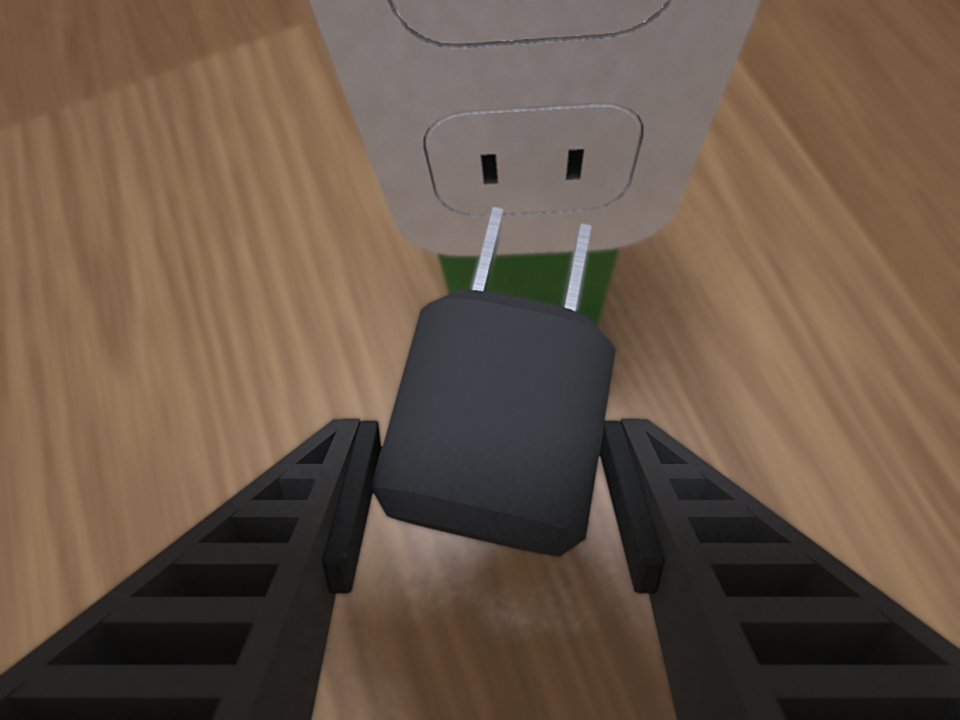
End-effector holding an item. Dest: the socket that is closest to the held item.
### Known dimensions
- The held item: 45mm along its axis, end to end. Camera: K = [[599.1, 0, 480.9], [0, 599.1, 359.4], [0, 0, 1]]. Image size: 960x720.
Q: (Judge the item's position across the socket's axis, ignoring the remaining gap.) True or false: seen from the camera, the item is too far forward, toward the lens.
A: False

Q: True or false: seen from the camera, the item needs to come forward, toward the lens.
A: True

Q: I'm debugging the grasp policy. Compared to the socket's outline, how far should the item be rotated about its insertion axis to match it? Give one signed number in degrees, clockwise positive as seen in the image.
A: -4°

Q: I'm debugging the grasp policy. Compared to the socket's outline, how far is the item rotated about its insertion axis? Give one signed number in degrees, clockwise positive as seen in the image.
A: 4°

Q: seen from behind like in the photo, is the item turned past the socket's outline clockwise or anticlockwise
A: clockwise

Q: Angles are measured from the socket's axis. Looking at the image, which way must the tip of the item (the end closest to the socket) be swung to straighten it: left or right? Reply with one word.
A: left

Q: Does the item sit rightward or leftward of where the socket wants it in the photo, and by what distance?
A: Rightward, 0.8 mm

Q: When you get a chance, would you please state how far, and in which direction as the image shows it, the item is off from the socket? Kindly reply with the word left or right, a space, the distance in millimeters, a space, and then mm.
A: right 0.8 mm

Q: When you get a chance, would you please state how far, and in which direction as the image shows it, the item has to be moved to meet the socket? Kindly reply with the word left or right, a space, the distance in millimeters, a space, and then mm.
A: left 0.8 mm
